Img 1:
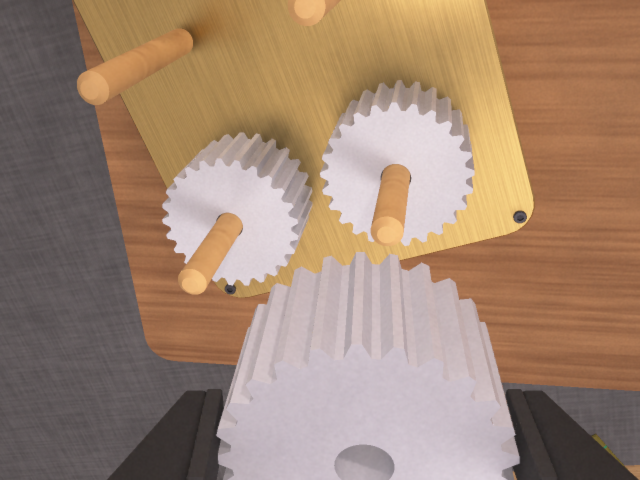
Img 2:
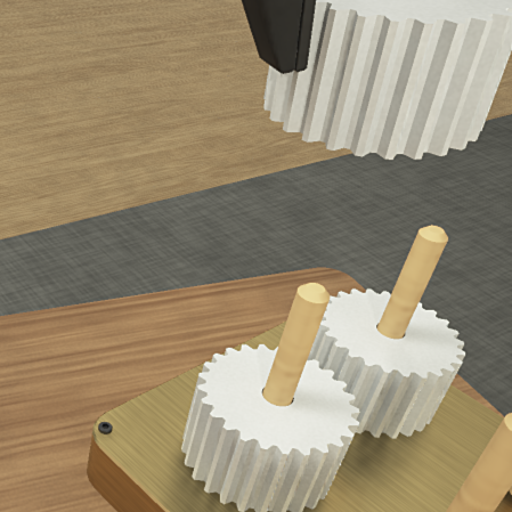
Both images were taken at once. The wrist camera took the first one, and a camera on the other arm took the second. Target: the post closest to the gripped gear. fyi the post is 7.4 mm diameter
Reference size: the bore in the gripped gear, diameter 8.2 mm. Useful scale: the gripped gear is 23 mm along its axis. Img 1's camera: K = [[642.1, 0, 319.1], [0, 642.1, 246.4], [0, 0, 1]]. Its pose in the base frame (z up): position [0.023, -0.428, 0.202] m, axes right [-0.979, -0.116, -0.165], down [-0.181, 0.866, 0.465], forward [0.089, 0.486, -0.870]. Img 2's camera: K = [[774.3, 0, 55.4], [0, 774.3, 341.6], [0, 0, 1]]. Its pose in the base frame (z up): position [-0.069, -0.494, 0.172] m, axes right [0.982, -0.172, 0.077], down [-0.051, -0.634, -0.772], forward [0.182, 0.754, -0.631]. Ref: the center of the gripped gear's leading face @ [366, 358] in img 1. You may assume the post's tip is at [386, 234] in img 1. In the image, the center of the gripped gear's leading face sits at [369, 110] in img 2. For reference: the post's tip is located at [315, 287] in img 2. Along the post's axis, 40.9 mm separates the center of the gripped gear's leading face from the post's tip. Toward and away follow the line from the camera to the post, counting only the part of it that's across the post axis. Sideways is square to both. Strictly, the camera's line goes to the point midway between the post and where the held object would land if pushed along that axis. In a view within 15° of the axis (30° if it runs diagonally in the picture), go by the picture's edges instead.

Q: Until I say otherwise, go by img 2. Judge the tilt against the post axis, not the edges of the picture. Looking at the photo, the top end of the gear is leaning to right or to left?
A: left

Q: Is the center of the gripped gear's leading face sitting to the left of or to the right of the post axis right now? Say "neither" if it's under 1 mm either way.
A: Left

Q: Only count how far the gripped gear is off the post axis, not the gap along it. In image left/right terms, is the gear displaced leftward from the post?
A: Yes

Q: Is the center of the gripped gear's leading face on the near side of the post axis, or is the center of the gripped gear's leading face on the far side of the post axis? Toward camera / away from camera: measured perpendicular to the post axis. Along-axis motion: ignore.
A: Far side

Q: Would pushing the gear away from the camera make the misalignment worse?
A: Yes

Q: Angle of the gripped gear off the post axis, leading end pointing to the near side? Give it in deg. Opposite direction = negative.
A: -3
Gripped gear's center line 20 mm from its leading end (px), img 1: [364, 447]
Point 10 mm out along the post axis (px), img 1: [382, 256]
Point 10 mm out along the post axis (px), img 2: [328, 250]
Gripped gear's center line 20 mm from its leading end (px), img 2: [397, 4]
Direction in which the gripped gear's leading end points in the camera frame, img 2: [0.01, 0.76, 0.65]
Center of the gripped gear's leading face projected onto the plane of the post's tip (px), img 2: [310, 280]
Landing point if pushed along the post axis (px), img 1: [384, 245]
